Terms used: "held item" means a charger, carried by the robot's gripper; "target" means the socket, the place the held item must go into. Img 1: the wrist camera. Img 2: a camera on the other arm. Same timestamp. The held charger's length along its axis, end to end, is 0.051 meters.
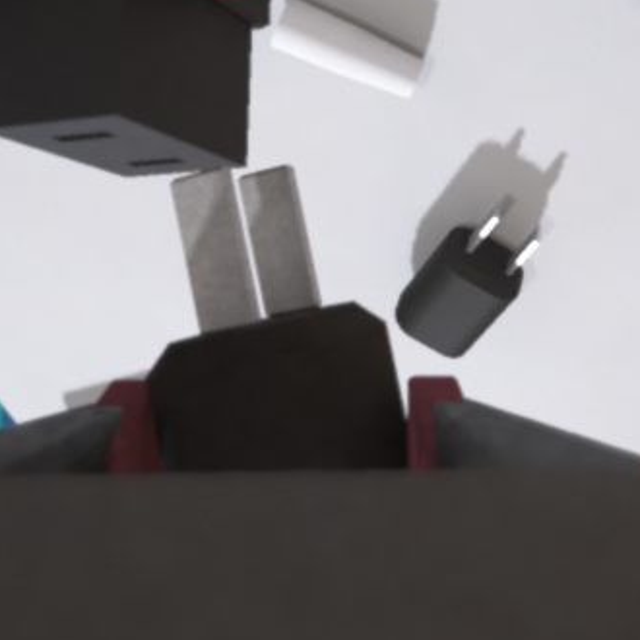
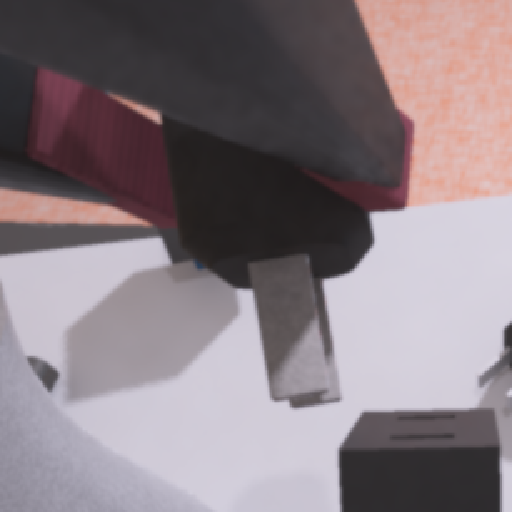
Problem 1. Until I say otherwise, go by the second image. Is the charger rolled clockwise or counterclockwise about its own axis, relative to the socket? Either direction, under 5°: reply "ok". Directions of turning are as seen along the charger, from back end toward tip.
ok
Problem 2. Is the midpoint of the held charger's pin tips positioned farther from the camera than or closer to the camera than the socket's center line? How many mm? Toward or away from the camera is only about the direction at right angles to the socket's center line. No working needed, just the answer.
2.7 mm farther
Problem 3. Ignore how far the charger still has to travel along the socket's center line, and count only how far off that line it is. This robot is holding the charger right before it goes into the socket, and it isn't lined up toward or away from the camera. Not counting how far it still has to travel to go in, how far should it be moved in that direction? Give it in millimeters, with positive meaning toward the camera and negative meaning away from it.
+2.7 mm
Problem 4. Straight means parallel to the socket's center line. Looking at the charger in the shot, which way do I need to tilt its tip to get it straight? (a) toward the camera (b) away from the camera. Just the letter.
b
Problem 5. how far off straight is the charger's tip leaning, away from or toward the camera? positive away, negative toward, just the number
-13°
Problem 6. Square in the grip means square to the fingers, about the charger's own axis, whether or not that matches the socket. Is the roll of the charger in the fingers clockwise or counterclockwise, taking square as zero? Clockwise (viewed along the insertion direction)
counterclockwise
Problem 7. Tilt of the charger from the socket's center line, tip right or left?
right
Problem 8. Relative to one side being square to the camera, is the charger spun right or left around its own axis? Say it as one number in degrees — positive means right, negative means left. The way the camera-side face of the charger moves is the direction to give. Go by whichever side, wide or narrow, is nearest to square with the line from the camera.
-7
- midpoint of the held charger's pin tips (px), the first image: [233, 171]
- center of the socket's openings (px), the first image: [121, 150]
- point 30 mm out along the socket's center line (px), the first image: [104, 436]
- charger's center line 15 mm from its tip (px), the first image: [263, 314]
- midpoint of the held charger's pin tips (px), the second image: [309, 401]
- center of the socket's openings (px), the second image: [424, 426]
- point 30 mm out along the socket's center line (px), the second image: [416, 157]
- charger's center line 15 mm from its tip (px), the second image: [288, 274]
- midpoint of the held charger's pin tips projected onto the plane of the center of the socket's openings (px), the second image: [310, 427]
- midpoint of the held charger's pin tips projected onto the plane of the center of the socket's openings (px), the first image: [234, 142]
